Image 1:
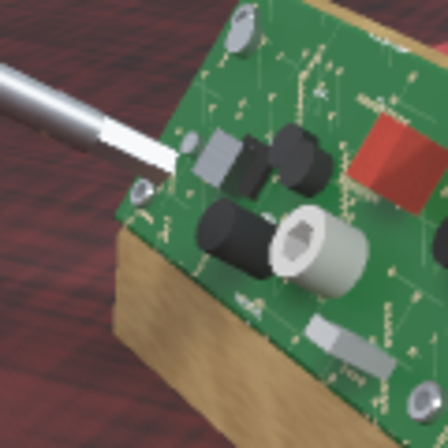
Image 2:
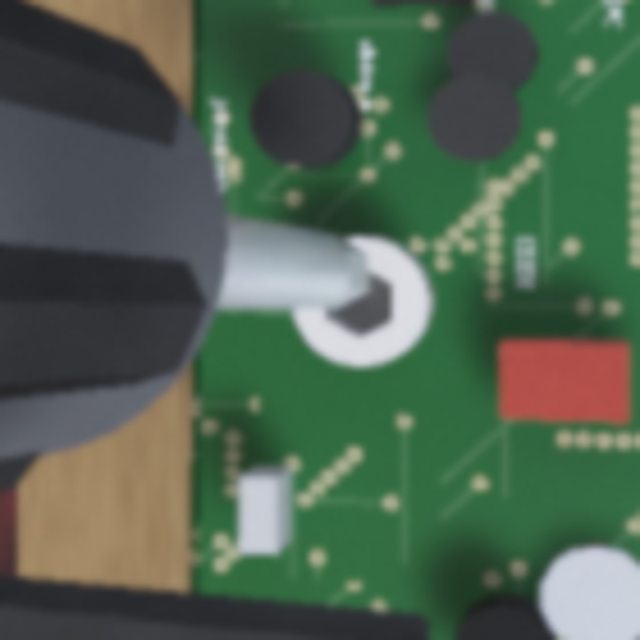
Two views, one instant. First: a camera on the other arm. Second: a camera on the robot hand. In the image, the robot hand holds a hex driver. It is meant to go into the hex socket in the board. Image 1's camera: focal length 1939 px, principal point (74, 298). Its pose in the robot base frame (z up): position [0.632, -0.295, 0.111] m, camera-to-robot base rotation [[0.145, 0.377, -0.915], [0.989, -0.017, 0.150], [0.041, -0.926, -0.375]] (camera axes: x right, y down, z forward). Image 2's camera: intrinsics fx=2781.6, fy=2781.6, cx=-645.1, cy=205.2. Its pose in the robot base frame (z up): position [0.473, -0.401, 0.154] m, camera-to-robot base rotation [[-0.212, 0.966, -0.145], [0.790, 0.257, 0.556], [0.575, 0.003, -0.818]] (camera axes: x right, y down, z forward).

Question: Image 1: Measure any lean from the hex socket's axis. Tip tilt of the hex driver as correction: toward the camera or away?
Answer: As correction, the tip should be tilted 2° away from the camera.
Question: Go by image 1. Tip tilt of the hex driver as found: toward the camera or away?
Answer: As found, the tip is tilted 2° toward the camera.
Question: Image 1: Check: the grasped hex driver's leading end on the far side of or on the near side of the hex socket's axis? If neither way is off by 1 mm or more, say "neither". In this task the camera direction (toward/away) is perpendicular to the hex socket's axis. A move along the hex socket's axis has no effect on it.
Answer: Far side
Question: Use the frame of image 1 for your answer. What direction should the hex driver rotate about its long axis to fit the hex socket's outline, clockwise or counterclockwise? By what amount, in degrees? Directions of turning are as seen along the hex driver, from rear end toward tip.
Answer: 0°
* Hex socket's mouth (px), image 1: (297, 240)
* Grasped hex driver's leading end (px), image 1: (165, 167)
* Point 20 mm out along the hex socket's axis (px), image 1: (162, 167)
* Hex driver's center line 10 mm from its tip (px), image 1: (90, 131)
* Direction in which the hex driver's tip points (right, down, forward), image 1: [0.81, 0.34, 0.48]
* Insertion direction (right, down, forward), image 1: [0.77, 0.37, 0.52]
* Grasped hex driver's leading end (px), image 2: (334, 272)
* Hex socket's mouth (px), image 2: (359, 301)
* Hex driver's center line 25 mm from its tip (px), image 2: (268, 265)
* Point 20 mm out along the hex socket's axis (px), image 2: (331, 312)
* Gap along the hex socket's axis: 18 mm
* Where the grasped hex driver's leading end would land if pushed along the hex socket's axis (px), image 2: (359, 266)
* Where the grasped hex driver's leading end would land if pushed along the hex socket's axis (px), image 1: (286, 233)
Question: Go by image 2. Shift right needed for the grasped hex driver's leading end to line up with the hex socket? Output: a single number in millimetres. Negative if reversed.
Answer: 0
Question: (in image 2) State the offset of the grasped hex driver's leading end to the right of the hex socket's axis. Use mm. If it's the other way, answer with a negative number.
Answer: 0
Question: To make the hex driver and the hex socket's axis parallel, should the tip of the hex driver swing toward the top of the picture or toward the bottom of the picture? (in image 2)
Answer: Up
